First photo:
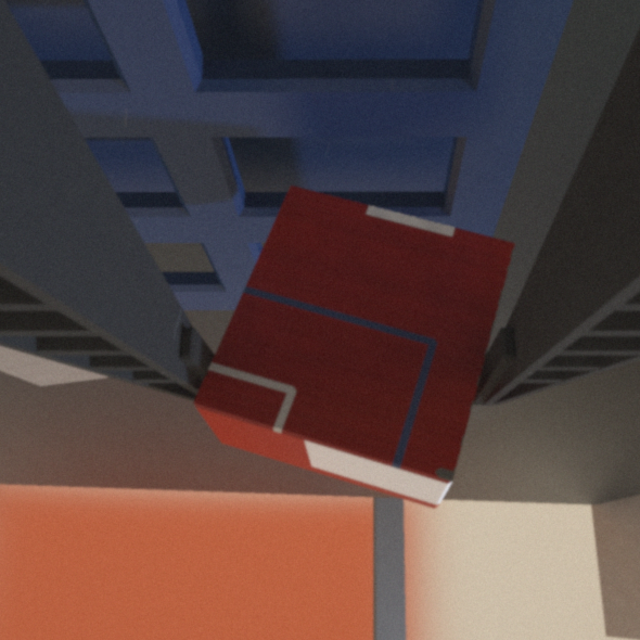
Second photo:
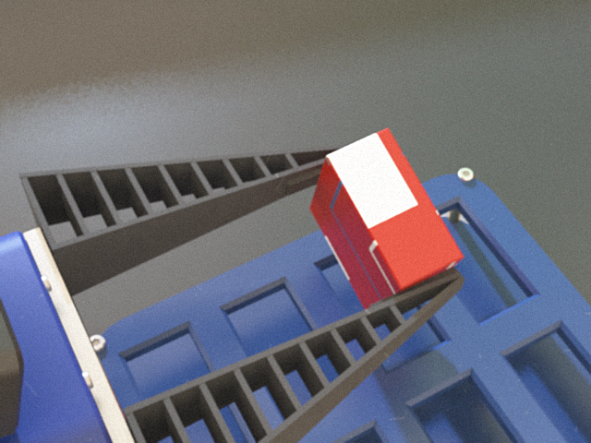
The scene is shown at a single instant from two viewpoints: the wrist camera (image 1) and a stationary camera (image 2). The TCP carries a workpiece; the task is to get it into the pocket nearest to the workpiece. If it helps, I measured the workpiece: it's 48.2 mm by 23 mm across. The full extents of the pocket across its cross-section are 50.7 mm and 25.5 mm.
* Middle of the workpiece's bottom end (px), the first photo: [398, 244]
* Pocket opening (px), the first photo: [341, 180]
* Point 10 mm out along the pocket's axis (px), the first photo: [341, 217]
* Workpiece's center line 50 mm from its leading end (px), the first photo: [326, 450]
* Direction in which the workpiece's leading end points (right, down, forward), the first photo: [0.30, -0.88, 0.36]
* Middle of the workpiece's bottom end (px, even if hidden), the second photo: [366, 251]
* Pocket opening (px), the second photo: [380, 300]
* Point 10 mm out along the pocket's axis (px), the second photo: [382, 287]
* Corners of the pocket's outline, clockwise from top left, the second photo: [318, 264], [374, 238], [446, 339], [387, 369]
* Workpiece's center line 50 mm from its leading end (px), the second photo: [392, 208]
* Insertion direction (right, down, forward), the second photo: [0.00, 0.57, 0.82]
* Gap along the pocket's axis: 17.0 mm
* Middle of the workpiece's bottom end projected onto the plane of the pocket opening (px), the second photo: [363, 274]
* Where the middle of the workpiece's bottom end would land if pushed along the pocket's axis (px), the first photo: [397, 180]

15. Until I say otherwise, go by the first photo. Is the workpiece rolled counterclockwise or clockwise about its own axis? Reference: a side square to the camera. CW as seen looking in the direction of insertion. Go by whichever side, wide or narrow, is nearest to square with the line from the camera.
Counterclockwise

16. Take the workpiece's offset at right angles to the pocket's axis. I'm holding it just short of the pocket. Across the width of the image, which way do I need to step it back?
To the left.

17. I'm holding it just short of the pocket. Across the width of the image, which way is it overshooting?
To the right.

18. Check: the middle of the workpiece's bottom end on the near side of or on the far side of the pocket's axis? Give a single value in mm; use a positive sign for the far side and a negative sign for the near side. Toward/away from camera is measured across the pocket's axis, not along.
+0.1

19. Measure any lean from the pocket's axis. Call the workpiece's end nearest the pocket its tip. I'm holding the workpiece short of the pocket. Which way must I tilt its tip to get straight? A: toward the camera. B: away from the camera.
A

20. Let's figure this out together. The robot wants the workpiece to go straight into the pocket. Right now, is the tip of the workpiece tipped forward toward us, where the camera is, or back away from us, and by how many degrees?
Back away from us, 3.8 degrees.

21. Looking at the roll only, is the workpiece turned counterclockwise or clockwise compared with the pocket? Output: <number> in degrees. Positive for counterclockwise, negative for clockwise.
-0.2
